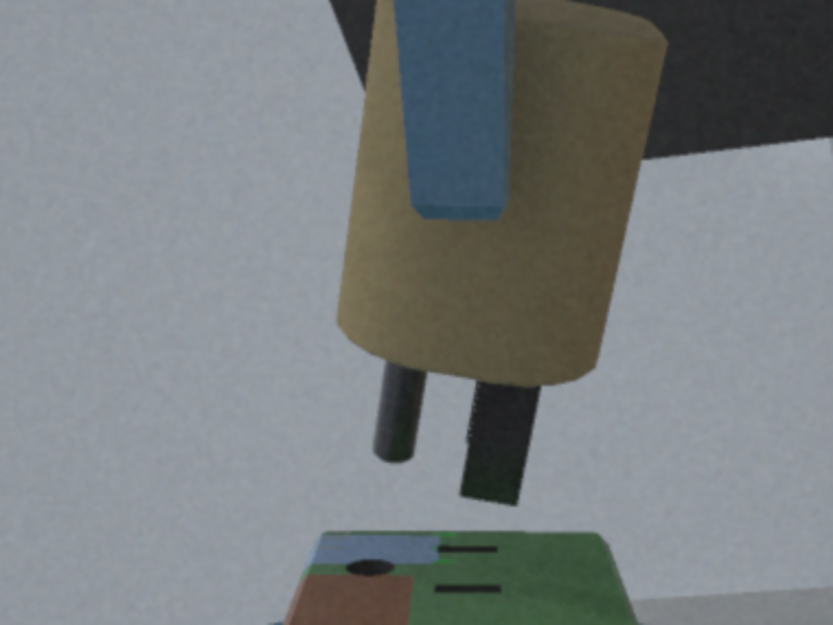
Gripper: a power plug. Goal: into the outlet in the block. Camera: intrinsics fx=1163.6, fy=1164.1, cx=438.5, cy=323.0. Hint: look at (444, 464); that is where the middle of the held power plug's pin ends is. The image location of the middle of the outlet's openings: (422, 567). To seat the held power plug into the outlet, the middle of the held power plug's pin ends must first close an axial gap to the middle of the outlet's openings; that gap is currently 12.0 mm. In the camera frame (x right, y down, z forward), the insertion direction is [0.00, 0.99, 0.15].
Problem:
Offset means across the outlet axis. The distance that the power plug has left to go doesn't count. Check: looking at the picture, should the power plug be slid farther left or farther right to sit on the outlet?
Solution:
Farther left
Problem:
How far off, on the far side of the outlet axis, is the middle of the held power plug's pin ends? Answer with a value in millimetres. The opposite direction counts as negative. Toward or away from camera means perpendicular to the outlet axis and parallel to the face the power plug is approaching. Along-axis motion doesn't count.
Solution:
-0.2
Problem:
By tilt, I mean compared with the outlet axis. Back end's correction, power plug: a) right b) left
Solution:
b
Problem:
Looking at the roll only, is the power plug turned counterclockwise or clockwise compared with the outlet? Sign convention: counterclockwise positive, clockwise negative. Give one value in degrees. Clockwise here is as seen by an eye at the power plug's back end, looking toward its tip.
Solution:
-2
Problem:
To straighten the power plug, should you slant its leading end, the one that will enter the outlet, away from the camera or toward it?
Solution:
toward
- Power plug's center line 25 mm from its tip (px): (481, 252)
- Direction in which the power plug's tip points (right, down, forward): [-0.15, 0.92, 0.35]
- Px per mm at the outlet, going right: 8.9
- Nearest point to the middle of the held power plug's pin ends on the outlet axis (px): (421, 464)
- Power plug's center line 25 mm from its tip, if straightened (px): (444, 240)
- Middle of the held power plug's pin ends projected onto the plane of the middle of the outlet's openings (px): (444, 568)
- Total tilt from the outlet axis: 15 deg
